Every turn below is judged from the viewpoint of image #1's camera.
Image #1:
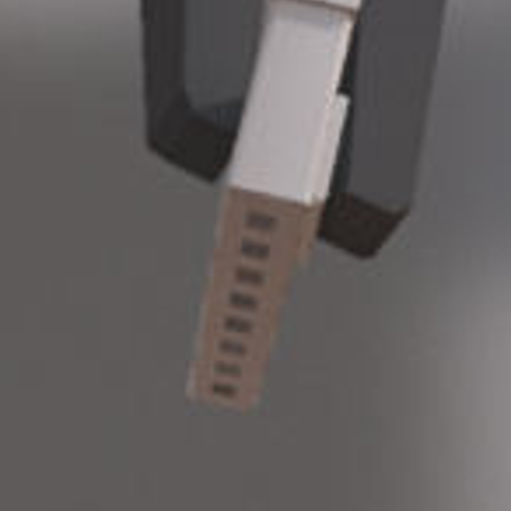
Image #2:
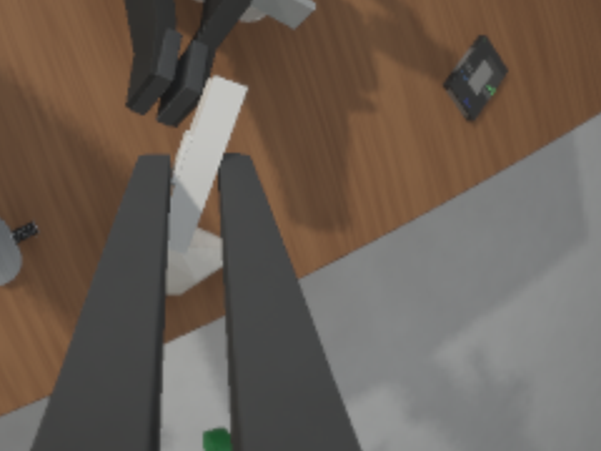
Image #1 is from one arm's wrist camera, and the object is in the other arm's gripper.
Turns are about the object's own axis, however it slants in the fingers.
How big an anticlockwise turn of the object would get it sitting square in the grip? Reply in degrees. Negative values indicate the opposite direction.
-20

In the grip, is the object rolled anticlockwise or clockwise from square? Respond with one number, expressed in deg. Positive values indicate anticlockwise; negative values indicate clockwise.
20
